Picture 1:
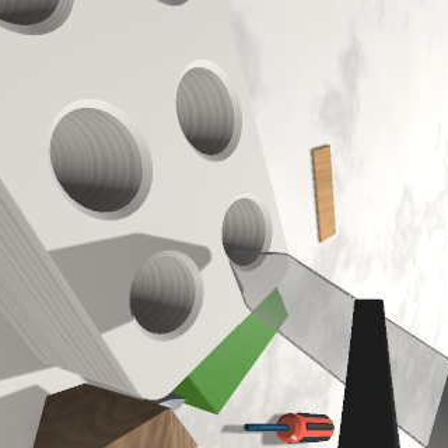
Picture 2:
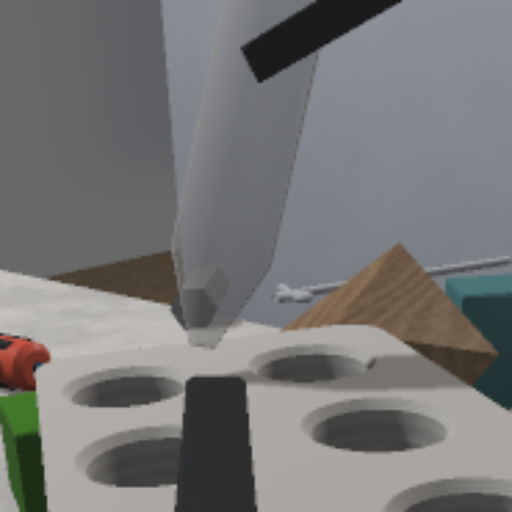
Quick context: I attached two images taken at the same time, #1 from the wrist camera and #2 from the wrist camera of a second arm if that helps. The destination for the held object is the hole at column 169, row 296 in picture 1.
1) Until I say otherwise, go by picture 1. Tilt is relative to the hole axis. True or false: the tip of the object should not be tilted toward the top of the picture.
True
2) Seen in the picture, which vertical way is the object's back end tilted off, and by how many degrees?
Down, 19°
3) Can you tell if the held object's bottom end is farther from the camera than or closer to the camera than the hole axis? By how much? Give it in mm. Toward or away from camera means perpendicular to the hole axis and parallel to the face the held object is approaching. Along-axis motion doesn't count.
Farther, 19.8 mm
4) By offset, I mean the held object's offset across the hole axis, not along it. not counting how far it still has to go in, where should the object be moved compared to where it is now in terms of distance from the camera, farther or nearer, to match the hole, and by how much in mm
nearer, 19.8 mm
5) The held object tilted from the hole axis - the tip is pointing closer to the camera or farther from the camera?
Farther
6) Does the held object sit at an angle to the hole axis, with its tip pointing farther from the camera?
Yes
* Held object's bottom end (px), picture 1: [235, 258]
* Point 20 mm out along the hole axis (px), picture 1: [216, 307]
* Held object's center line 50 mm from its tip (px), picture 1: [330, 326]
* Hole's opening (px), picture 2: [311, 362]
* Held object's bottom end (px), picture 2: [201, 346]
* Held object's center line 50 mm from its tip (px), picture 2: [248, 130]
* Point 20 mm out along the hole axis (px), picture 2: [308, 279]
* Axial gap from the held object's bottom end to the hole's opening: 7.3 mm
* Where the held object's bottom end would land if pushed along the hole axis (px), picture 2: [203, 376]
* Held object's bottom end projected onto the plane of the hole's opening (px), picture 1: [220, 255]
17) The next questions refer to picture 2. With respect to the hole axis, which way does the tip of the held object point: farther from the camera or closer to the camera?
Closer
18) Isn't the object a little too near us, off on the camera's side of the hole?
Yes
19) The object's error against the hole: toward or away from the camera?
Toward
